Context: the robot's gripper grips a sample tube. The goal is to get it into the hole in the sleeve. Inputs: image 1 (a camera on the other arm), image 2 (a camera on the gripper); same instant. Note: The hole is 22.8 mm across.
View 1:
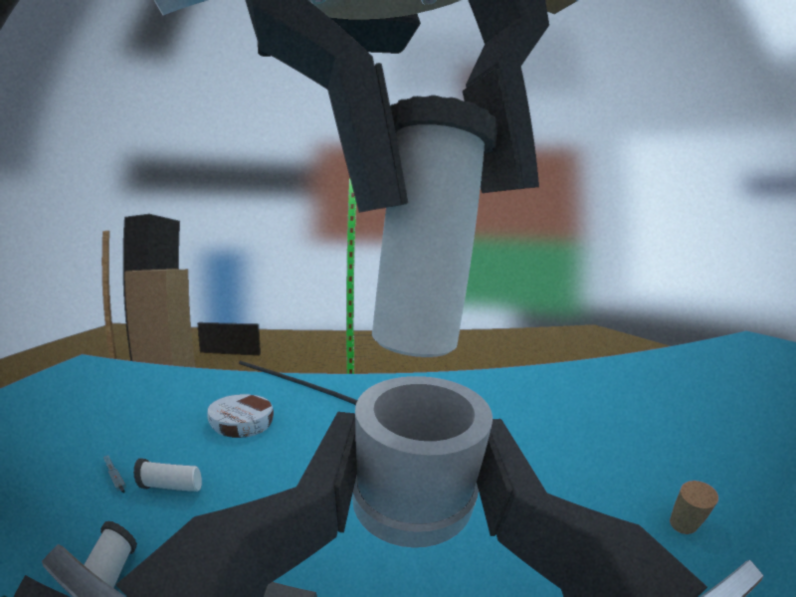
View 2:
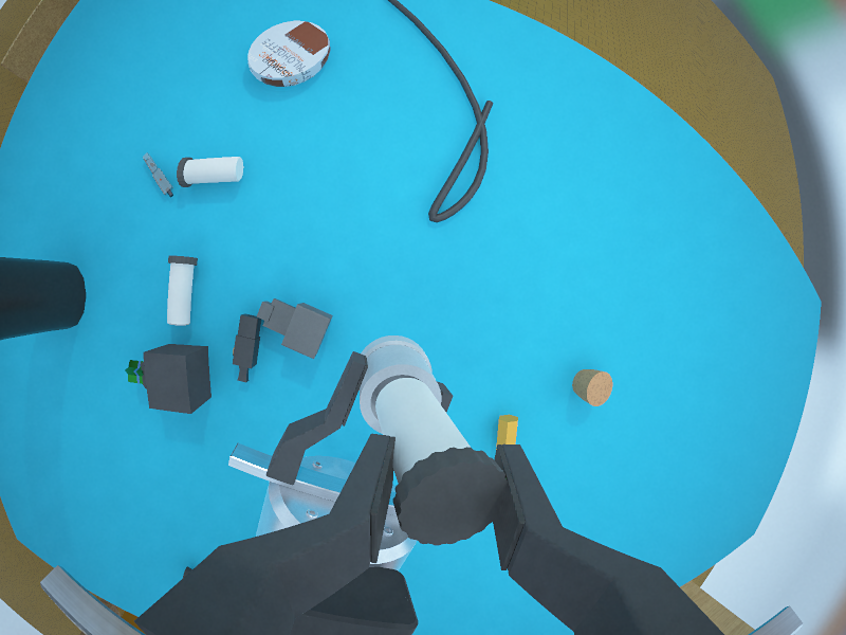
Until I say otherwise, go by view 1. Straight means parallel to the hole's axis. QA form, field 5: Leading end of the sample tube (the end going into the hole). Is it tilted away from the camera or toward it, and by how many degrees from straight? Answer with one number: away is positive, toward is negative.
-3°
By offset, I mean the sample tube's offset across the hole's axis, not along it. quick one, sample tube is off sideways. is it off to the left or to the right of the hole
to the left
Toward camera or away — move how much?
5.9 mm toward the camera.
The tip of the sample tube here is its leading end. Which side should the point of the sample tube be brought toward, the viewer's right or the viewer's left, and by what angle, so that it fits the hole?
The viewer's right, 4°
